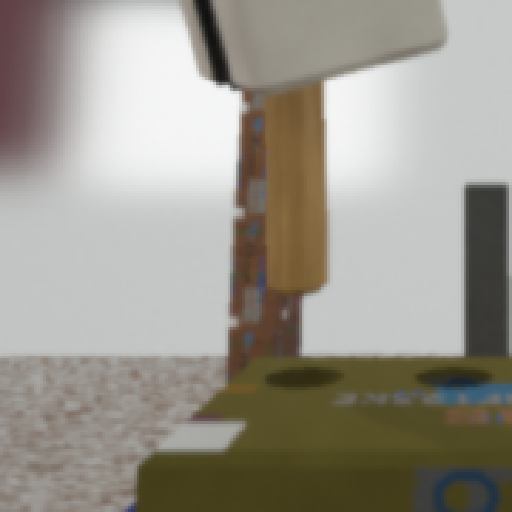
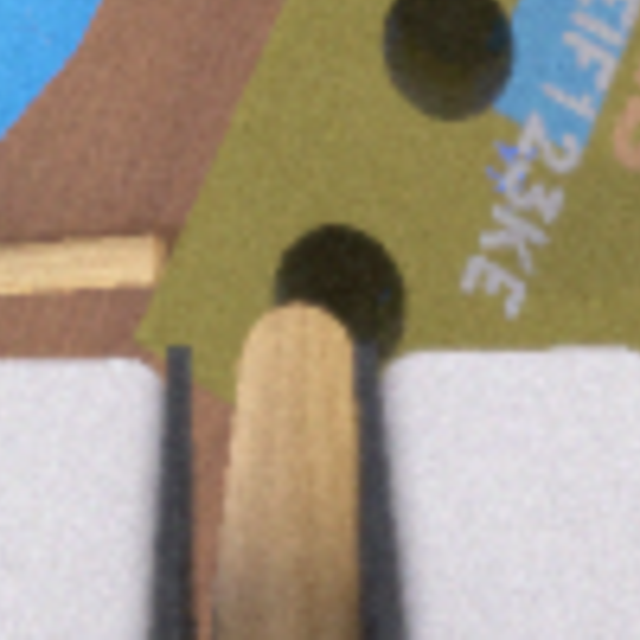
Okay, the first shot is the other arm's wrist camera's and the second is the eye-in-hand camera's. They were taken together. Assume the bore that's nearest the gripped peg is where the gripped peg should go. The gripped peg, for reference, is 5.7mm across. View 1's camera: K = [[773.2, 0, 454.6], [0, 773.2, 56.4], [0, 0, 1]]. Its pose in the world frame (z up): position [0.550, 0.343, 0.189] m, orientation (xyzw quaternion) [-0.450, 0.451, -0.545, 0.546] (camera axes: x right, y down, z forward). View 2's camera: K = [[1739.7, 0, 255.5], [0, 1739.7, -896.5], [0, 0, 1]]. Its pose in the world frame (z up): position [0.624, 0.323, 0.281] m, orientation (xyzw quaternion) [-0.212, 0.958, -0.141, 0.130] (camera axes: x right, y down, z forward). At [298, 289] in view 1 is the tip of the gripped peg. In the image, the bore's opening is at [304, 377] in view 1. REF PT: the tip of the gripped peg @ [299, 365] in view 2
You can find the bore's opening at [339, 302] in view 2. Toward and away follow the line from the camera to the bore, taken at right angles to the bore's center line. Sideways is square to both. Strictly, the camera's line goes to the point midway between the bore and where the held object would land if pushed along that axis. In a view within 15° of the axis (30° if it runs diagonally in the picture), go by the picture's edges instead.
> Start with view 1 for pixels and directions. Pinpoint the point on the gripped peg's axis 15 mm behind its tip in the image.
[296, 131]

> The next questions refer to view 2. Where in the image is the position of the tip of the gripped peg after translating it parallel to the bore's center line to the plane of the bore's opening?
[318, 312]

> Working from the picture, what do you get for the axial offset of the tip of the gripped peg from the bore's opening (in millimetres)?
7.7 mm

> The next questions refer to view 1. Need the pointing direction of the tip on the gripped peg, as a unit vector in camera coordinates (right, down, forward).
[0.02, 1.00, -0.02]

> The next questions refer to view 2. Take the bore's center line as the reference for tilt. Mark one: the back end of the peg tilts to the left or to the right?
right

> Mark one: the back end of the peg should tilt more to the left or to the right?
left

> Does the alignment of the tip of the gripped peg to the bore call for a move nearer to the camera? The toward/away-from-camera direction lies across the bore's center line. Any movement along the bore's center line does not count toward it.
Yes

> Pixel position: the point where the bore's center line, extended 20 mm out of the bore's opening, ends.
[287, 459]

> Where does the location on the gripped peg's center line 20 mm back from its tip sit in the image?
[288, 607]

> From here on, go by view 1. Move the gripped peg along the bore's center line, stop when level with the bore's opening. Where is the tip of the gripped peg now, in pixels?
[295, 375]

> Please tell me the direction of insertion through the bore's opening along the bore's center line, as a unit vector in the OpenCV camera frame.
[0.00, 0.99, -0.15]

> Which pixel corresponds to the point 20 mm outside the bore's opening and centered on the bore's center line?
[310, 158]

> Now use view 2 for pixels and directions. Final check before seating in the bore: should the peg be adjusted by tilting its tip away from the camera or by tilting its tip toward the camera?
It should be adjusted by tilting its tip 2° away from the camera.

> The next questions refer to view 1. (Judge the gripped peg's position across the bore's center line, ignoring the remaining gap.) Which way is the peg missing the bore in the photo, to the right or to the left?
It's missing it to the left.

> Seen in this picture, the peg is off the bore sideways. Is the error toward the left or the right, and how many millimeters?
Toward the left, 0.8 mm
